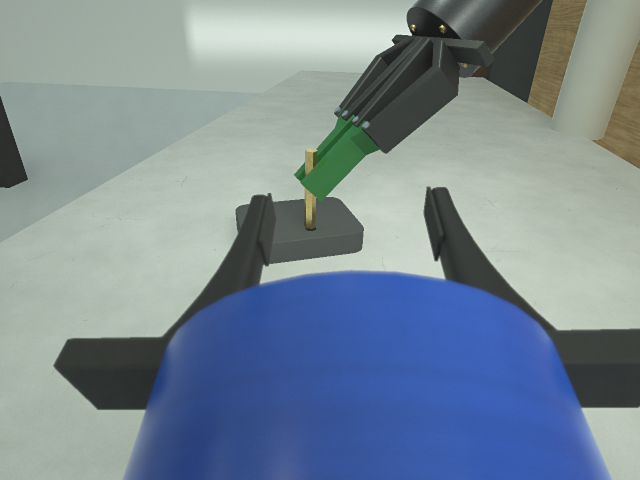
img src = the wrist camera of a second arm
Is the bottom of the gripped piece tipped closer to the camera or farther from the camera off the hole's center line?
Farther
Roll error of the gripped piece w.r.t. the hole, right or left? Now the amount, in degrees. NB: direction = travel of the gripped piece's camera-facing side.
Unclear from this view: probably between 26° left and 15° right. A closer look or another angle would help.
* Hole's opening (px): (310, 228)
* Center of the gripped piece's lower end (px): (309, 226)
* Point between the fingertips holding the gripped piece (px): (307, 188)
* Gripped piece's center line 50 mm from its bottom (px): (311, 159)
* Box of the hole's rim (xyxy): [305, 226, 316, 231]
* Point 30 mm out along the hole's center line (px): (311, 189)
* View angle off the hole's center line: 63°
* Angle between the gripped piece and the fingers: 45°
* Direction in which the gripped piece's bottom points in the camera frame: [-0.03, 0.86, 0.51]
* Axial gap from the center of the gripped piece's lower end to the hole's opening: 2.1 mm
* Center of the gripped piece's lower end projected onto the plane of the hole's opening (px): (309, 228)
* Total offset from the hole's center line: 0.8 mm
